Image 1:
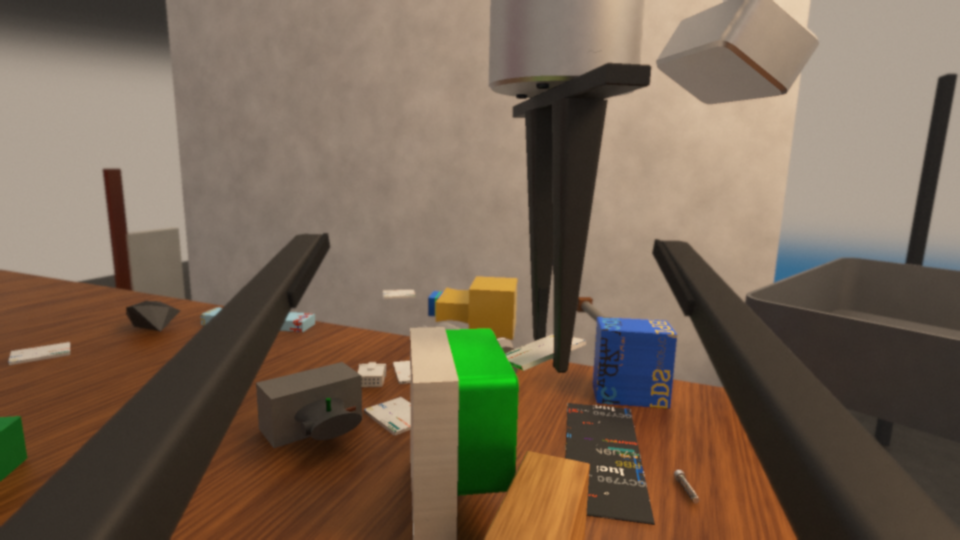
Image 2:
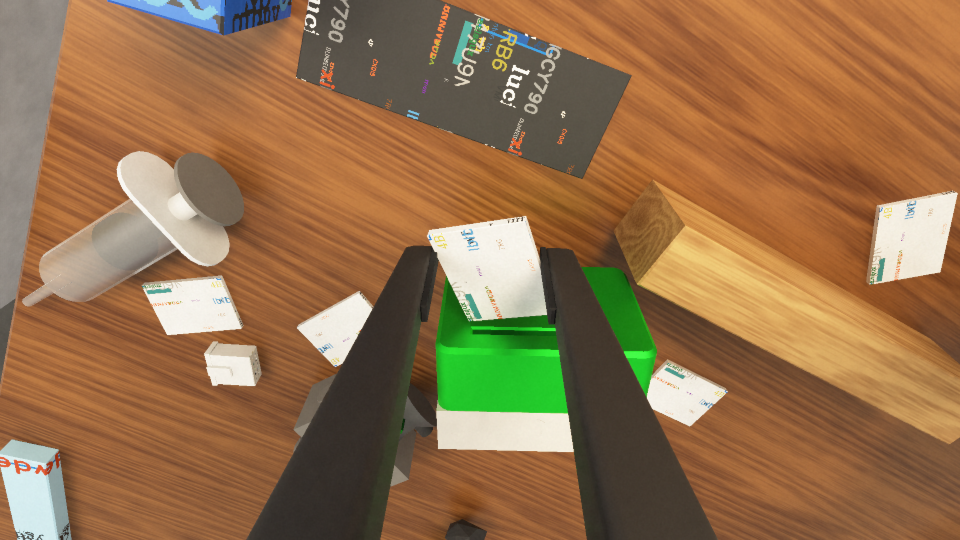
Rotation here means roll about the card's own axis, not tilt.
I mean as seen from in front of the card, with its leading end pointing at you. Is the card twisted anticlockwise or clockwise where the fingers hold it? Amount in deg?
Anticlockwise, 8°
